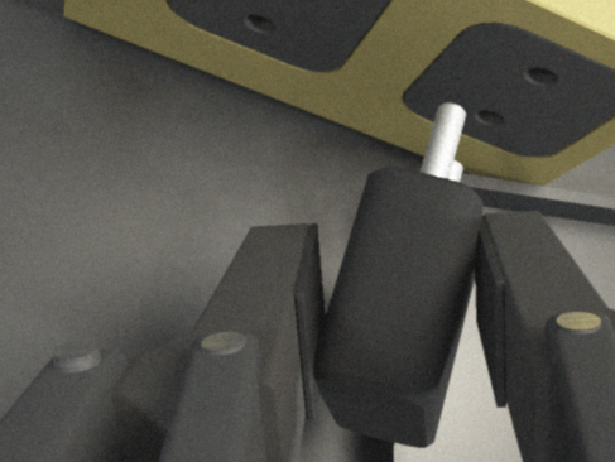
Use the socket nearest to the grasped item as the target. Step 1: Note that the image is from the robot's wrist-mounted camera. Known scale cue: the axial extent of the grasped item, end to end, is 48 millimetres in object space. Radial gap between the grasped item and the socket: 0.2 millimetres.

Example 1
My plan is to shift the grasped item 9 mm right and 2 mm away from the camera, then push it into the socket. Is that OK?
Not yet. Twist the grasped item 24 deg clockwise, as seen from its rear end. Then make that move, and push it straight in.

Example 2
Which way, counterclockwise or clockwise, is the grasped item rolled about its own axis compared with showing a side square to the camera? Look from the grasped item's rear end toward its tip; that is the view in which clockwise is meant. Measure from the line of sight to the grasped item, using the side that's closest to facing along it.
counterclockwise
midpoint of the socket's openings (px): (513, 98)
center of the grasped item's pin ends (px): (451, 137)
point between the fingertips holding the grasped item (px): (398, 273)
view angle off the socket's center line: 61 deg
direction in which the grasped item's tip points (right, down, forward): [0.25, -0.91, 0.33]
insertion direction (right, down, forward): [0.23, -0.92, 0.31]
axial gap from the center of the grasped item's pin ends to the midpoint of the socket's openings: 11 mm
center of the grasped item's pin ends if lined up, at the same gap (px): (501, 155)
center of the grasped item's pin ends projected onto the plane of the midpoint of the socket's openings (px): (465, 81)
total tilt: 2 deg
